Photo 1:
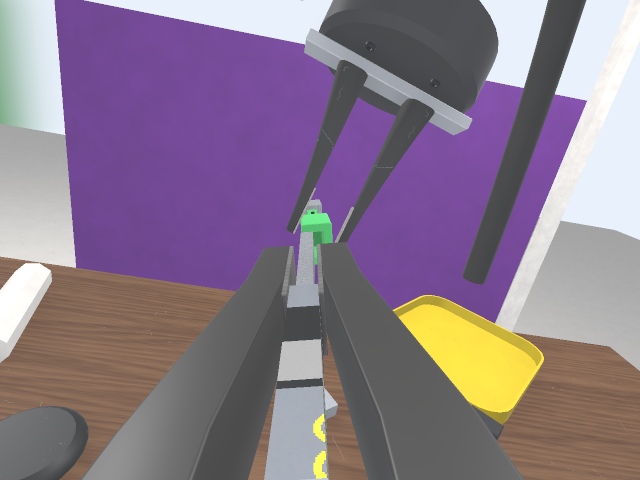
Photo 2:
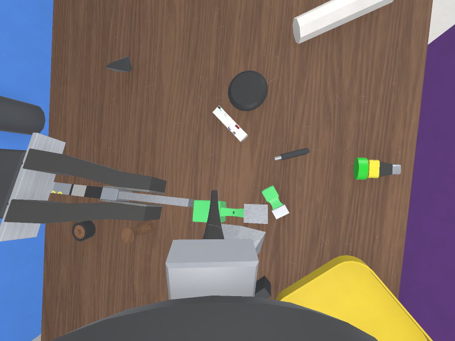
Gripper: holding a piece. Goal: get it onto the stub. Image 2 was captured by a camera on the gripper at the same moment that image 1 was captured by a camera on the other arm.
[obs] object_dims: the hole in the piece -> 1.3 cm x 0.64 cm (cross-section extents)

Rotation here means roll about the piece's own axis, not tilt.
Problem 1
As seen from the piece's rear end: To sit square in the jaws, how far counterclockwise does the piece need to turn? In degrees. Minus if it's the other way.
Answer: 30
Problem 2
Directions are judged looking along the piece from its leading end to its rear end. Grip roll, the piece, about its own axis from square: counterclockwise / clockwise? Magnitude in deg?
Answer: Counterclockwise, 30 deg
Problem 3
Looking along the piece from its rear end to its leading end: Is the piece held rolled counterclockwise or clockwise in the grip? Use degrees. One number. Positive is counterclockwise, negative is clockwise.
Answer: -30
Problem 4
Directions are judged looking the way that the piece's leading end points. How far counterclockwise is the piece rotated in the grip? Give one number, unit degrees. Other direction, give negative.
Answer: -30
